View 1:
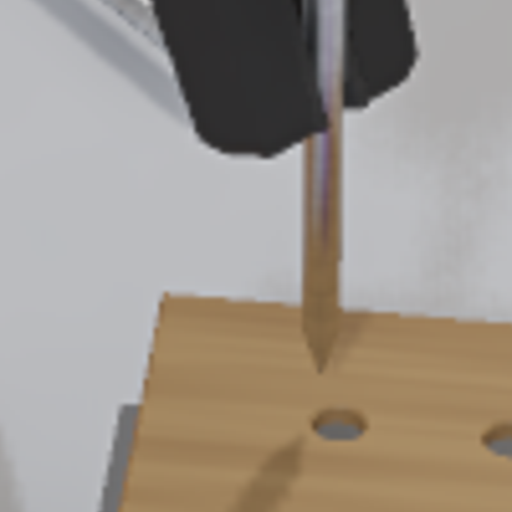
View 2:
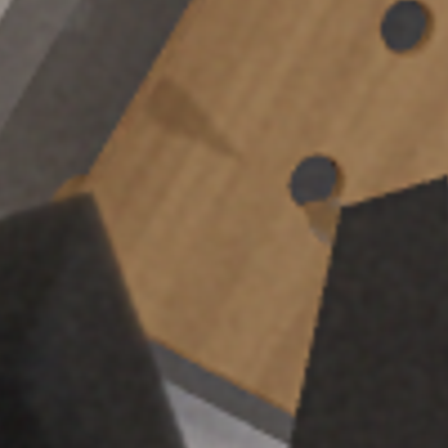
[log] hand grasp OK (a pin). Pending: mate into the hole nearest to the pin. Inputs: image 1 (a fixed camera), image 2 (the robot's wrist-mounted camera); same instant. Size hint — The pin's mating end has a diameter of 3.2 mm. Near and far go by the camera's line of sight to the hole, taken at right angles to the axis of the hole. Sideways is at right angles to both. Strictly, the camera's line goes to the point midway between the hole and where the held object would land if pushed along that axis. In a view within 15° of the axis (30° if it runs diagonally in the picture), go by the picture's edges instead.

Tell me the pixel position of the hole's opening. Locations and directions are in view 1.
(339, 422)

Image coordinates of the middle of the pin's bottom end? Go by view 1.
(320, 372)

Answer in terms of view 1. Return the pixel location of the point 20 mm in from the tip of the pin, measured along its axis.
(322, 178)

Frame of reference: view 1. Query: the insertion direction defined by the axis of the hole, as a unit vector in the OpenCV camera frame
[-0.01, 0.81, 0.59]

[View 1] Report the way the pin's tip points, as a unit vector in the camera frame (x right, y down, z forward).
[0.02, 0.79, 0.62]

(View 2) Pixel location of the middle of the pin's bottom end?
(305, 204)

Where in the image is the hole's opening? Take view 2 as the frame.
(317, 183)

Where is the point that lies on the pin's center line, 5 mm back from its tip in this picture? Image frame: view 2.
(330, 220)

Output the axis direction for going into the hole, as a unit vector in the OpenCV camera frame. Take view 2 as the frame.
[-0.40, -0.09, 0.91]

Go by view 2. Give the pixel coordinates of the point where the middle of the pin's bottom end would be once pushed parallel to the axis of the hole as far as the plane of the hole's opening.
(289, 194)

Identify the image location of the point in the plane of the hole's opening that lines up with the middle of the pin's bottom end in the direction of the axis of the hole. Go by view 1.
(318, 409)

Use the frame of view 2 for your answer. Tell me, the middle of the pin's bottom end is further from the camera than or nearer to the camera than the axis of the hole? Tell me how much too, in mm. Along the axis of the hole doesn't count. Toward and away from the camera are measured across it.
1.6 mm nearer

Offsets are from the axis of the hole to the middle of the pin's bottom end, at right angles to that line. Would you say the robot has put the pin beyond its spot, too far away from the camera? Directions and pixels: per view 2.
No

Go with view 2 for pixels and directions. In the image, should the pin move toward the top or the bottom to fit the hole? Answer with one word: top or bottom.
top

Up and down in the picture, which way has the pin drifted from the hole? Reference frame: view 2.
Down

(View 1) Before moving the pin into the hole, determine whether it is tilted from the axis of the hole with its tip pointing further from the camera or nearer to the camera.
further

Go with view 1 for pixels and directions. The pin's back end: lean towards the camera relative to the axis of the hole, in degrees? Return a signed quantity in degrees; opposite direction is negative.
2
